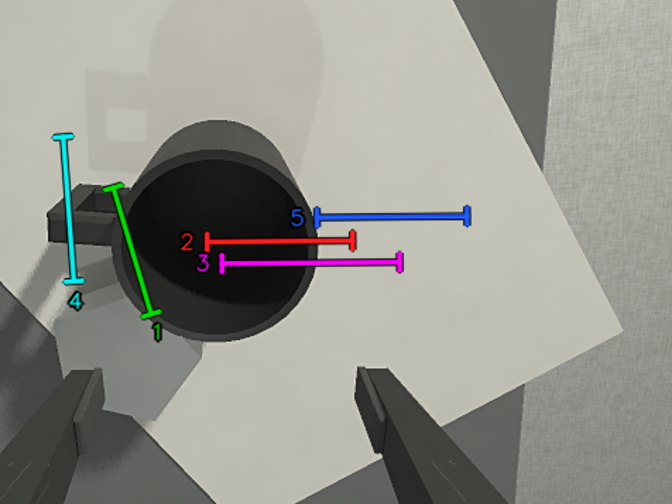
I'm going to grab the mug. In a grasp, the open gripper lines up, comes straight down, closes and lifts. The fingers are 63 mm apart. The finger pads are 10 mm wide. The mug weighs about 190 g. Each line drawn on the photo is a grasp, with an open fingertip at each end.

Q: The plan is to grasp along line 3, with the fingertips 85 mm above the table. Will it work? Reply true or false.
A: false
